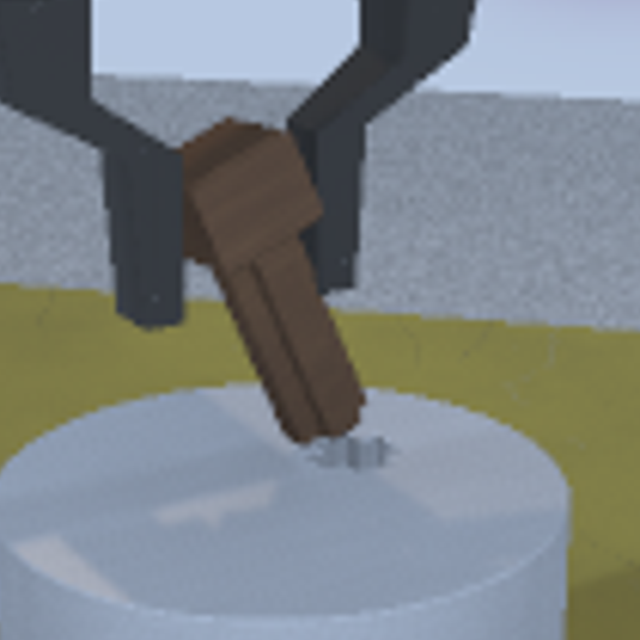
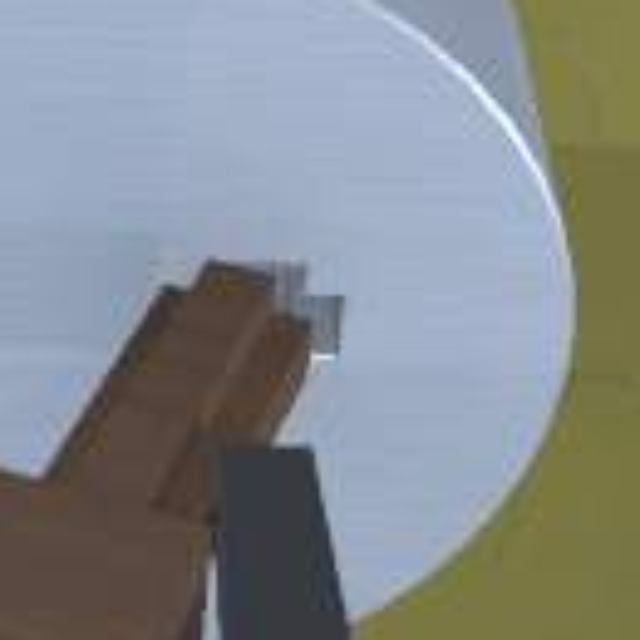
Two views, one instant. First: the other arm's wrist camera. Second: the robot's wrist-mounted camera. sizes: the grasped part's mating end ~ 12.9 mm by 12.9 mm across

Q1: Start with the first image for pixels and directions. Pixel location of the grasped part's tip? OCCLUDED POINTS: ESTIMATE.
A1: (328, 423)
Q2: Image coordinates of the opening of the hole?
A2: (352, 451)
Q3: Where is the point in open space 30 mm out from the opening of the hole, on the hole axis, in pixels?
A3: (352, 267)
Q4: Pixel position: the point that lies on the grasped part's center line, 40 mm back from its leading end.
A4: (232, 202)
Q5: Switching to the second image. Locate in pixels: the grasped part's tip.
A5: (239, 326)
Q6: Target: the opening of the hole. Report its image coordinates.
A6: (260, 326)
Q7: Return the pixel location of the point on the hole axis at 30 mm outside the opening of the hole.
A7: (279, 586)
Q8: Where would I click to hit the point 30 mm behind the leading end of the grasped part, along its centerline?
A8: (109, 548)
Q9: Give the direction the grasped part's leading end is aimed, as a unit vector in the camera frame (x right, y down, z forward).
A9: [0.37, -0.61, 0.70]
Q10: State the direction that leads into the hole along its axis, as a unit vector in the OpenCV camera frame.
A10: [0.01, -0.72, 0.69]
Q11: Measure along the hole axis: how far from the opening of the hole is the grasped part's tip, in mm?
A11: 4.0 mm
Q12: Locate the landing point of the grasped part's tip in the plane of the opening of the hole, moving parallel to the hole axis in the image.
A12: (237, 295)
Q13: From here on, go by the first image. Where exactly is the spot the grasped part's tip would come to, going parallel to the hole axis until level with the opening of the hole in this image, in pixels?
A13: (328, 447)
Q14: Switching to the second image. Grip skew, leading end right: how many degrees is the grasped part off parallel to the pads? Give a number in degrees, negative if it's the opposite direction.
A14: 21
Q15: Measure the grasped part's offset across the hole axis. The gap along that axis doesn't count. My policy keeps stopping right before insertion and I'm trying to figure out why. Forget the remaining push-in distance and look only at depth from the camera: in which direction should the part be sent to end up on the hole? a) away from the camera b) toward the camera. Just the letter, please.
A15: a
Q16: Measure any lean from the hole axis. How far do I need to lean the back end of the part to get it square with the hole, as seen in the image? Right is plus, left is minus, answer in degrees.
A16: 21°
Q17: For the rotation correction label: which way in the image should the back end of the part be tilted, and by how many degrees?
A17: Right, 21°
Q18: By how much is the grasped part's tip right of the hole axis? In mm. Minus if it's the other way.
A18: -1.8
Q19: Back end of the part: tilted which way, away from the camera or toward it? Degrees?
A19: Toward the camera, 8°
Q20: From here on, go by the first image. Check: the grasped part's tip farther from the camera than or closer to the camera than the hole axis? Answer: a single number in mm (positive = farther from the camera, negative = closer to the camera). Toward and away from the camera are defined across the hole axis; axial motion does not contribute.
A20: 1.8
